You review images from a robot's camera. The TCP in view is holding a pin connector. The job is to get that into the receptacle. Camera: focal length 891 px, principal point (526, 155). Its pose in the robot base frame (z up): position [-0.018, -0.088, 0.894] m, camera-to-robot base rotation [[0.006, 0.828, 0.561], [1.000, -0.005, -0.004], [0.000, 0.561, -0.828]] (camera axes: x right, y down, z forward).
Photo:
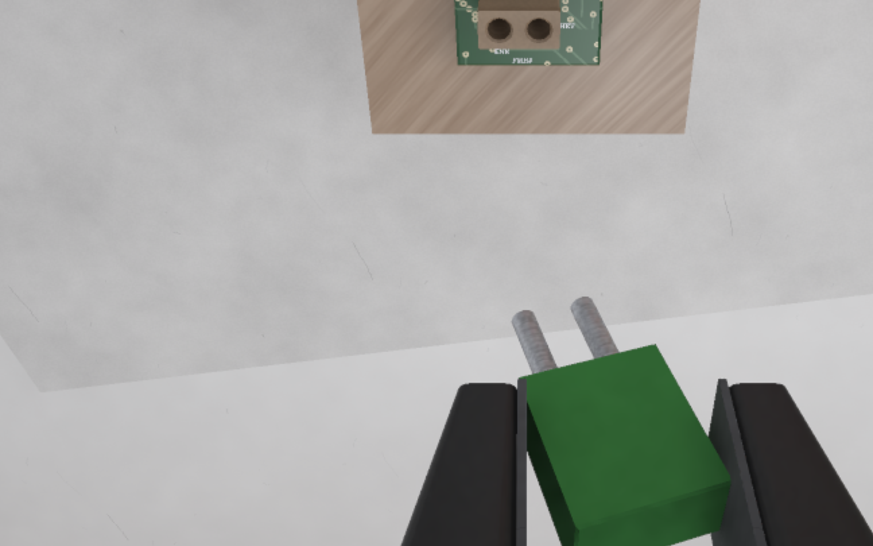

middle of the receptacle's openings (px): (519, 30)
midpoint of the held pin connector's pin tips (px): (552, 312)
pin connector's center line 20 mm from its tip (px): (610, 437)
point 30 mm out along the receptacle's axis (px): (517, 107)
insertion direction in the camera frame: [0.00, -0.56, 0.83]
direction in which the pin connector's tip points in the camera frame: [-0.30, -0.57, 0.76]
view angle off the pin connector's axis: 49.8 deg

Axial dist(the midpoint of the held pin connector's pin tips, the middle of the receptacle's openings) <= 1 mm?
no
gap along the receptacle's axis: 78 mm
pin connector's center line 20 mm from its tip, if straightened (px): (557, 439)
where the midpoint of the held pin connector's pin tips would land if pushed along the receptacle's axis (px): (543, 38)

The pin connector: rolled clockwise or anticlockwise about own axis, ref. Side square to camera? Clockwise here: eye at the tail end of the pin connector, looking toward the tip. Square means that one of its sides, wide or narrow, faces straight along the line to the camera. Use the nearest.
clockwise

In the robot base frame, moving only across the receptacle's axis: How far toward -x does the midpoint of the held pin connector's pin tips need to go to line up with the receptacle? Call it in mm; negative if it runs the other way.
2

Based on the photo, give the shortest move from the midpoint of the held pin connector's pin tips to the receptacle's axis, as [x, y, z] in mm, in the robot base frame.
[-1.8, -4.9, 0.0]

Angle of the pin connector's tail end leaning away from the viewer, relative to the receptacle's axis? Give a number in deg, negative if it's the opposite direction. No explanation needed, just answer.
2.7

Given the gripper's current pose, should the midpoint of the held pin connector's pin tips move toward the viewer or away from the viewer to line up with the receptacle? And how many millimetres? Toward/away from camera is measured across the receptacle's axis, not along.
2 mm toward

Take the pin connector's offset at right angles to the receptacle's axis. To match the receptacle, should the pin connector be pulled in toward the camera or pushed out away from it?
Pulled in

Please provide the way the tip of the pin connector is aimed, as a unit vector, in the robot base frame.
[-0.04, -0.30, -0.95]
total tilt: 17.7 deg
